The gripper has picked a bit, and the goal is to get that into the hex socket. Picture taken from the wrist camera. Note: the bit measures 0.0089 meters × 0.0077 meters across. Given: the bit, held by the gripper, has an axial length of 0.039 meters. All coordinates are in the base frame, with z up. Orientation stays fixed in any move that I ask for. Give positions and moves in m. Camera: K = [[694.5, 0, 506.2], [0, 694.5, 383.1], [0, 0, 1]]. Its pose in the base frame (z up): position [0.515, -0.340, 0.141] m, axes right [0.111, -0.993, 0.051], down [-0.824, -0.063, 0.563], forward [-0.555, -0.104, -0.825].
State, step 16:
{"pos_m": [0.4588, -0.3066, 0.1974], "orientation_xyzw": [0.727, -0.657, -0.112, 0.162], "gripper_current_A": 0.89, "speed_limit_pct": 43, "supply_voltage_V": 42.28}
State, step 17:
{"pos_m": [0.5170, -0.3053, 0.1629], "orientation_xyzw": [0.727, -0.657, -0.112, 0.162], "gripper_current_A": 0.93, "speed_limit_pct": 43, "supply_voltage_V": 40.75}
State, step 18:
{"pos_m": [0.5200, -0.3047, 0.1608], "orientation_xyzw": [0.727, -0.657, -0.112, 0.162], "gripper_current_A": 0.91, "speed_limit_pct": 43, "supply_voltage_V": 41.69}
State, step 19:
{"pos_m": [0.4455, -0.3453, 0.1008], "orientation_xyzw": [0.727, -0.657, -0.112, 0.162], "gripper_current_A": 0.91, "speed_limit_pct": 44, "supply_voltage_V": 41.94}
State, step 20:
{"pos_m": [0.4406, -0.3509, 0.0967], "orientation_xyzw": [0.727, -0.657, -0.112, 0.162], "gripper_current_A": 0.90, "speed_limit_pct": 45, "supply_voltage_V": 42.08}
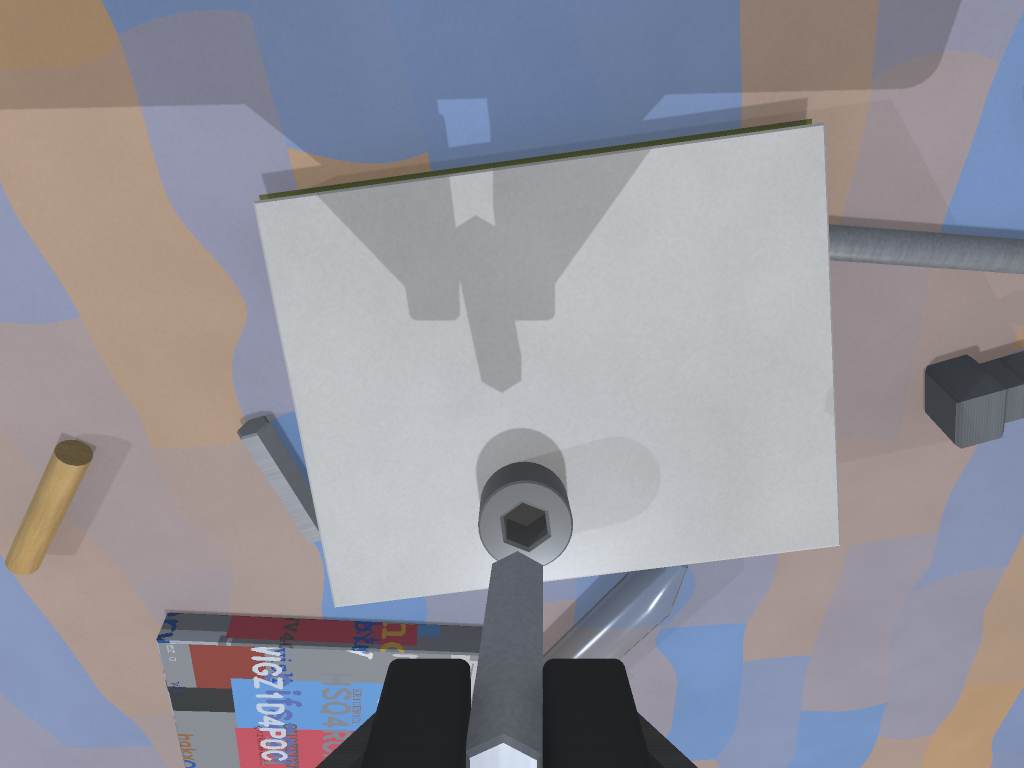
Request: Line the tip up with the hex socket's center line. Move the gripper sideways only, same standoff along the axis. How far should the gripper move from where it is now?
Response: [-0.0028, -0.0022, 0.0014]

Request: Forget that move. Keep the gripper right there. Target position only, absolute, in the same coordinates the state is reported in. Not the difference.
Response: [0.4406, -0.3509, 0.0967]

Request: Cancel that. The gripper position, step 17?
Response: [0.5170, -0.3053, 0.1629]
